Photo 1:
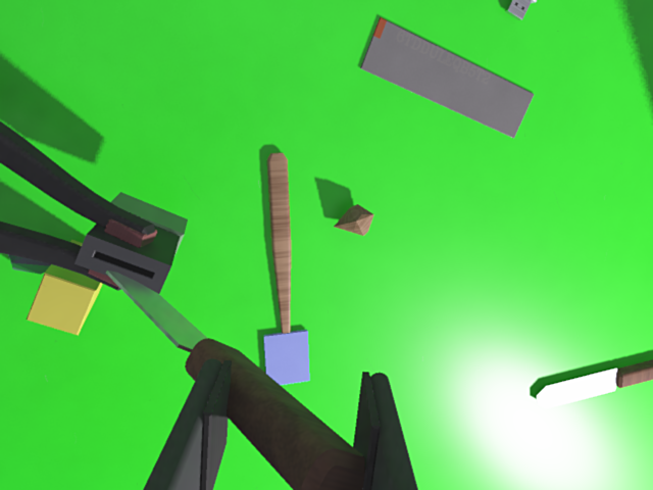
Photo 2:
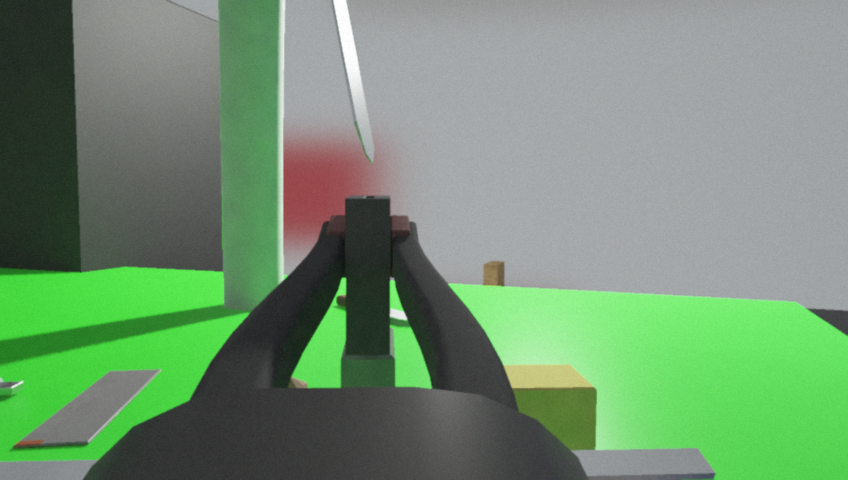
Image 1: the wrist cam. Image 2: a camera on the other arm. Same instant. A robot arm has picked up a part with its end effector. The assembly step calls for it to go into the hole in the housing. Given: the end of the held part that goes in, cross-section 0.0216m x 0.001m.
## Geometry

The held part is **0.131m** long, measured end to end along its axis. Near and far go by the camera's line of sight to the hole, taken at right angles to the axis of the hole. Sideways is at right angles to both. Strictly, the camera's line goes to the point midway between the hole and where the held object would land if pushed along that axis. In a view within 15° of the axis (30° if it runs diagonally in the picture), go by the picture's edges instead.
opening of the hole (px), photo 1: (124, 265)
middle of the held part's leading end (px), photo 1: (127, 277)
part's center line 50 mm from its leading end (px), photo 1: (176, 325)
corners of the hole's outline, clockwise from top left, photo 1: (95, 251), (154, 272), (151, 278), (92, 257)
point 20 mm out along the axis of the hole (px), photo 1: (114, 282)
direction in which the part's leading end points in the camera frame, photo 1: [-0.60, -0.25, 0.76]
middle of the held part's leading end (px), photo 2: (368, 158)
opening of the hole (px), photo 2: (369, 196)
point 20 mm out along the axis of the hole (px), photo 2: (369, 132)
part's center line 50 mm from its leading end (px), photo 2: (343, 25)
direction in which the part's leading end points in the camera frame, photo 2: [0.20, 0.94, -0.28]
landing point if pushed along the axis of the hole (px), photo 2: (368, 196)
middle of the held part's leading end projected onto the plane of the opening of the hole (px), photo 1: (132, 267)
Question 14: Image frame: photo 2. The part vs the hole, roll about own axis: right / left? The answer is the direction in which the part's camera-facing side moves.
left
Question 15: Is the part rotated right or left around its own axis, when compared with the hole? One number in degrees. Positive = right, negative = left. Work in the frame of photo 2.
-11.3
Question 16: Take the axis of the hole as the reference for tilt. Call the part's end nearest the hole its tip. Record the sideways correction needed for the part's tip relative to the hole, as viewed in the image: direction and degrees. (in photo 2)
Left, 9.8°
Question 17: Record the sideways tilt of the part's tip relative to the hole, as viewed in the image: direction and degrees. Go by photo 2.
Right, 9.8°
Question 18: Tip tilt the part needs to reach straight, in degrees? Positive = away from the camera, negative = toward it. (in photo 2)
+23.2°
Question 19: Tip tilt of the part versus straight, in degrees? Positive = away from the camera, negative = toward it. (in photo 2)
-23.2°
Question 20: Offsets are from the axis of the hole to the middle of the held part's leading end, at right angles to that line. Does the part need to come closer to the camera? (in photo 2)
Yes.
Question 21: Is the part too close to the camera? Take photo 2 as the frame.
No.
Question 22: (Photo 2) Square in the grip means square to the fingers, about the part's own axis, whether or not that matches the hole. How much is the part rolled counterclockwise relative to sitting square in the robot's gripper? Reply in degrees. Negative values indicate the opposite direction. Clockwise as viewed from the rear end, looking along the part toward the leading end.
-31.1
